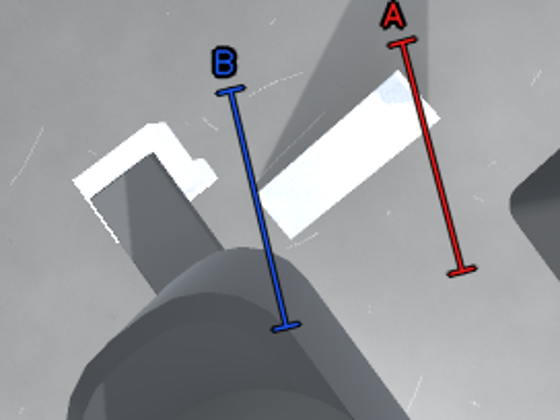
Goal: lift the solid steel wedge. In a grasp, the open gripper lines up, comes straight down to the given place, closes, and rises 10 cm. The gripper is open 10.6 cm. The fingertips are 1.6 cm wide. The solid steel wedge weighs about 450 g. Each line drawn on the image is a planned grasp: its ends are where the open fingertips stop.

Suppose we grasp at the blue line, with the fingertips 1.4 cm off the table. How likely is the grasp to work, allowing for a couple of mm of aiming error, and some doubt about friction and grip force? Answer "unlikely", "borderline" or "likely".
unlikely
